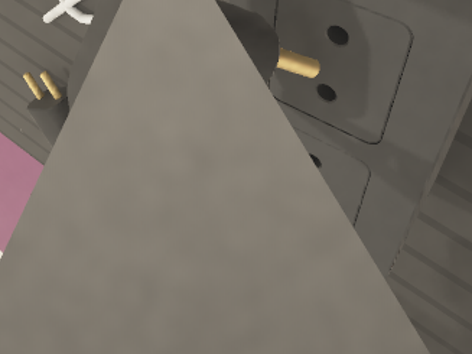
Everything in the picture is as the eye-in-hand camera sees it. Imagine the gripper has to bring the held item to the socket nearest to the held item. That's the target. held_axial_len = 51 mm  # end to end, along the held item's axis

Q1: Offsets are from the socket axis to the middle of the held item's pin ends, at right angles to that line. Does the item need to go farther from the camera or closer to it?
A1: Closer to the camera, by 7.5 mm.

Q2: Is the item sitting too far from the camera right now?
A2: Yes

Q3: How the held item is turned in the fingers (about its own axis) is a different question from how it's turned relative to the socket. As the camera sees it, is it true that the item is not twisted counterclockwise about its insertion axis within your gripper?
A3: No

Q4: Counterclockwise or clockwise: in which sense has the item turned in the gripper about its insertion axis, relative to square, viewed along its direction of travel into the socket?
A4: Counterclockwise

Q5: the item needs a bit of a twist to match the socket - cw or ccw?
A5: cw

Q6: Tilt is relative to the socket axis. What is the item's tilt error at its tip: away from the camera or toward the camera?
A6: The tip is off by 23.9° away from the camera.

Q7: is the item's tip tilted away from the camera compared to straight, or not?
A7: yes

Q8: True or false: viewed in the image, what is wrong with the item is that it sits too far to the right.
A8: False

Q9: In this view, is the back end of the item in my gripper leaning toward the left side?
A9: Yes

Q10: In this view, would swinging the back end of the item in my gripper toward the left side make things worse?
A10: Yes

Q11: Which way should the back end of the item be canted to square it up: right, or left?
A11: It should be canted right.
